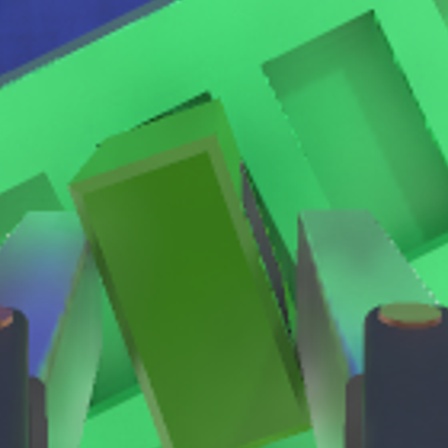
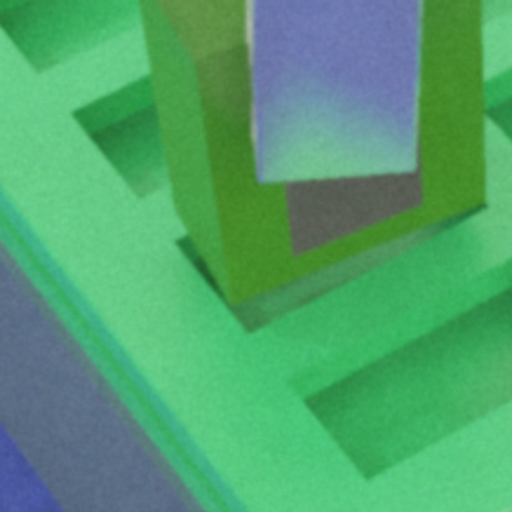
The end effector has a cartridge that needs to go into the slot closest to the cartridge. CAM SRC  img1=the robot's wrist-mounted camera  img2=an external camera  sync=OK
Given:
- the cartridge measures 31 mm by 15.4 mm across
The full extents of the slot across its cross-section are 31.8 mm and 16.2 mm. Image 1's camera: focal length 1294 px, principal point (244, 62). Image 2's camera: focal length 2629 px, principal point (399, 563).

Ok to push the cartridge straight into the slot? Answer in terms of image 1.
Not yet. Turn the cartridge 7.0 degrees anticlockwise, as seen from its rear end. Then slide it straight in.

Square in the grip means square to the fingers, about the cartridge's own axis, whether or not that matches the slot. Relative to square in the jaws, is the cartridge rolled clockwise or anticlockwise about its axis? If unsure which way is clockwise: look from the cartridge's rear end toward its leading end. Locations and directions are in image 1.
anticlockwise

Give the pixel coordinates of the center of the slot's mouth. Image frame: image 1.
(207, 227)

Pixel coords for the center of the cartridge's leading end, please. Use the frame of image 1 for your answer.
(204, 230)

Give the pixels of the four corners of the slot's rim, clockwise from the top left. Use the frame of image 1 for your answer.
(96, 145), (208, 90), (316, 307), (205, 361)

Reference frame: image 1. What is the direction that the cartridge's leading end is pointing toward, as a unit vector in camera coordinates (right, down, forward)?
[-0.01, -0.07, 1.00]

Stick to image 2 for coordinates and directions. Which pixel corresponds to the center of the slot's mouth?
(331, 223)

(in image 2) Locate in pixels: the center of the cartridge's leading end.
(330, 213)

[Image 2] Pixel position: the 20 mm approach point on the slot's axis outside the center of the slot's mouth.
(321, 99)

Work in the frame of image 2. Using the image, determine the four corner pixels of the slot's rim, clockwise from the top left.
(172, 241), (410, 118), (490, 206), (248, 335)

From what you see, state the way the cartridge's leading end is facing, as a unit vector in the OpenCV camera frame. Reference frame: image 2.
[0.04, 0.54, 0.84]

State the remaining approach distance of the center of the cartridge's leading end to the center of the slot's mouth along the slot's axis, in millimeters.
2.2 mm

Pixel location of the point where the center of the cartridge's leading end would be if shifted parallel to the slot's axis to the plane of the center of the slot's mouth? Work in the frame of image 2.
(331, 226)

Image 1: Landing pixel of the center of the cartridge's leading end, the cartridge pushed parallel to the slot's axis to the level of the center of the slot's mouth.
(204, 226)
